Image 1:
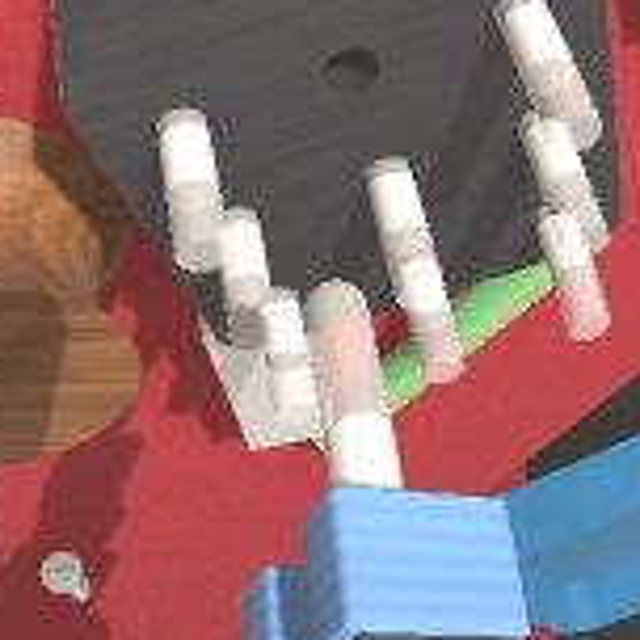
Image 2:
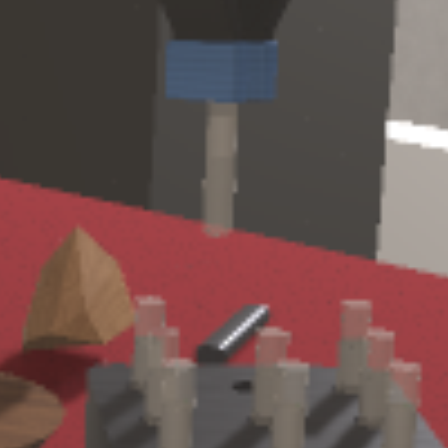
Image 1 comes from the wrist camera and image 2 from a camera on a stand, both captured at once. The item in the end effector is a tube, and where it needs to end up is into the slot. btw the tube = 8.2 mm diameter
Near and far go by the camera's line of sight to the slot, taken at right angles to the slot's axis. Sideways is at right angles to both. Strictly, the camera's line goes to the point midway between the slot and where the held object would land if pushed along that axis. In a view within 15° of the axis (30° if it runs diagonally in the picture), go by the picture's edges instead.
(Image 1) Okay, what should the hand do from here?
Swing the tube's back end 7.3° to the far side, pivoting on its leading end. Move the tube 10.8 mm right and 6.9 mm to the far side. Then guide it straight in.
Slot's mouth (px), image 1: (351, 71)
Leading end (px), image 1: (331, 288)
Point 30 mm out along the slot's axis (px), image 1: (397, 227)
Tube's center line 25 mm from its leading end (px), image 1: (361, 451)
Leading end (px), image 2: (217, 236)
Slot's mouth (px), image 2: (249, 387)
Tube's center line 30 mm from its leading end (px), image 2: (222, 128)
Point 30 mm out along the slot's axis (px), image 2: (255, 283)
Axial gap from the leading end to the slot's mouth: 41.3 mm
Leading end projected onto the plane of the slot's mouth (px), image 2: (208, 378)
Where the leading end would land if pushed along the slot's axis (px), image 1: (276, 61)
